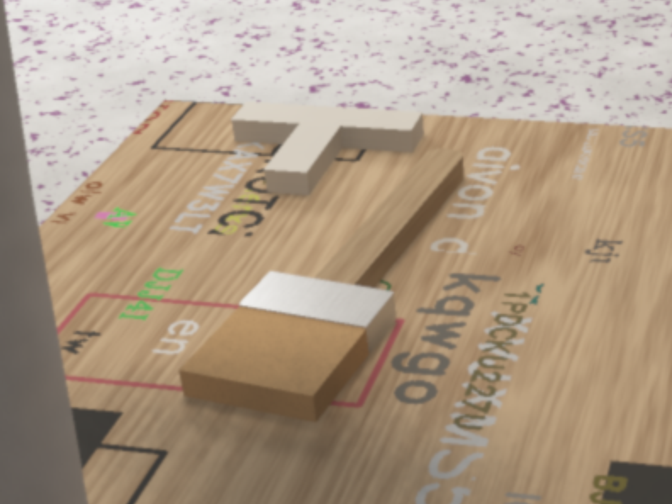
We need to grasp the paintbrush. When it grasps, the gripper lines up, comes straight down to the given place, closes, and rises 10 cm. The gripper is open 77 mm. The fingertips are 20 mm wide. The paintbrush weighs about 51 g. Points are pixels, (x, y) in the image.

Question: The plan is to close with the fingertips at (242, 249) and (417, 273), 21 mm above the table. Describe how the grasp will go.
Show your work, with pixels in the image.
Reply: Way in: clear.
Between the pads: nothing. They close 8 mm short of it.
Answer: The fingers miss it, and close on air.
